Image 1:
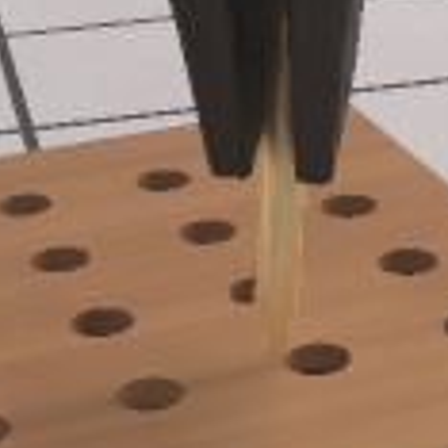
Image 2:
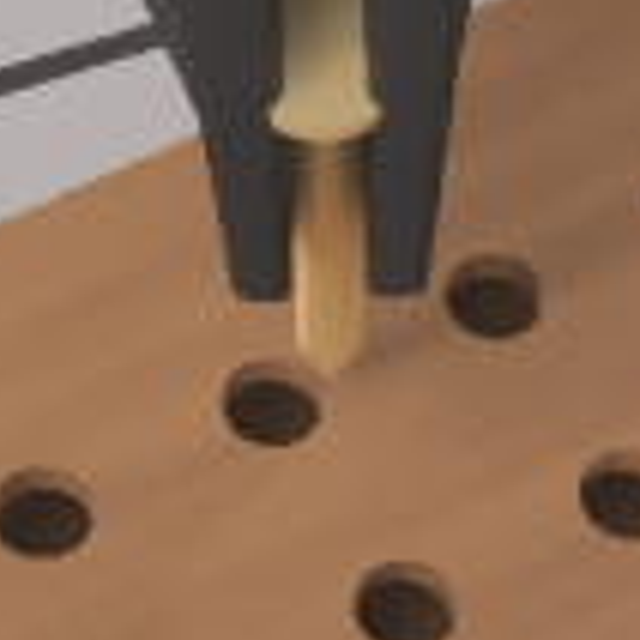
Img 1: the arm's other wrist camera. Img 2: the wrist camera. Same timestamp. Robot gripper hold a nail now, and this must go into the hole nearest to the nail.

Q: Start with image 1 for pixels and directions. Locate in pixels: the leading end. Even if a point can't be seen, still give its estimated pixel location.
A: (274, 365)
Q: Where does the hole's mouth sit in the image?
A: (317, 359)
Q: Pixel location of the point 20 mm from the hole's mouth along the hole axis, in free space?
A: (308, 129)
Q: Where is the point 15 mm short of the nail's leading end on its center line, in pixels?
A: (281, 187)
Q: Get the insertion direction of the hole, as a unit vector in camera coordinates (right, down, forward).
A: [0.04, 0.83, 0.55]
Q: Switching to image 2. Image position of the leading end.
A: (332, 373)
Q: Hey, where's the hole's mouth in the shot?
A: (273, 402)
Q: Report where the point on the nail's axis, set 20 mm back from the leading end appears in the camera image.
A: (327, 210)
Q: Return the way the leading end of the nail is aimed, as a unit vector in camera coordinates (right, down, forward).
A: [0.01, 0.23, 0.97]
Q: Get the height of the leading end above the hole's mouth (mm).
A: 0.2
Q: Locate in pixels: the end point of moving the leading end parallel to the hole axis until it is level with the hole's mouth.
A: (332, 375)
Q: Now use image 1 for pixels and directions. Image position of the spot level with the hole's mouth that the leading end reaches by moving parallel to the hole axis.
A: (274, 367)
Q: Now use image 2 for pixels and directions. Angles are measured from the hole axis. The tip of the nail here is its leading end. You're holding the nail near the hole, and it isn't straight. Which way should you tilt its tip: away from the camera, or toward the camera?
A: toward
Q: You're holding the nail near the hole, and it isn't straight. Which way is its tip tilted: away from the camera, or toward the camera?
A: away
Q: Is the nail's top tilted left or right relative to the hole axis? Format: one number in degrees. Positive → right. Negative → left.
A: -3
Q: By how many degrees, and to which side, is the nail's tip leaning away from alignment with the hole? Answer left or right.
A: 3 degrees, right
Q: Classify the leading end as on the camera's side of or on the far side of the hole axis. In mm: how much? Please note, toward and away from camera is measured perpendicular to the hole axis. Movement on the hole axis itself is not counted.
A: 2.1 mm to the far side
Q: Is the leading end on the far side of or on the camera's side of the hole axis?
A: Far side
